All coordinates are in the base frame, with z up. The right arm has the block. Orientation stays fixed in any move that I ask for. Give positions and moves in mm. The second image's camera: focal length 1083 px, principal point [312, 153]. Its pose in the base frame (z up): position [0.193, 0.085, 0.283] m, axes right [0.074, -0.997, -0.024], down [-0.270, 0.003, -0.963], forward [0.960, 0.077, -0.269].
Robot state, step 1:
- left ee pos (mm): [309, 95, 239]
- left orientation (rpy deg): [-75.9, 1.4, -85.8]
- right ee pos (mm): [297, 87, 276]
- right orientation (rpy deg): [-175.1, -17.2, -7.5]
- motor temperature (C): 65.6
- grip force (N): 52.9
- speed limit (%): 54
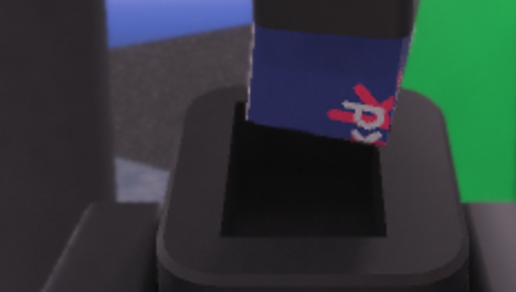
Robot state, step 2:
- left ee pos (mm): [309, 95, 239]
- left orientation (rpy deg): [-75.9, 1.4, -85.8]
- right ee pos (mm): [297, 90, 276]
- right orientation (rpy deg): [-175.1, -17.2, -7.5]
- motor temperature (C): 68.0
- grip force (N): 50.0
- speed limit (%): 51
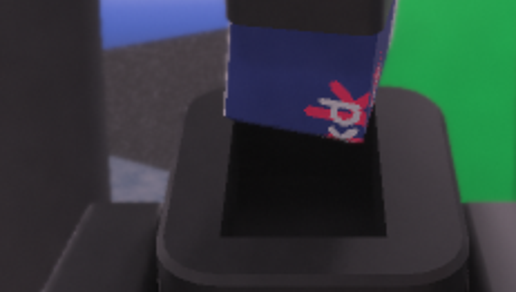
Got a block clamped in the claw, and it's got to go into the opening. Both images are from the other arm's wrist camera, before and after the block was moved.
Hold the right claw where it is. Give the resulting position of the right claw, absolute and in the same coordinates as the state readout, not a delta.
[297, 90, 276]

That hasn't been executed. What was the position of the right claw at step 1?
[297, 87, 276]
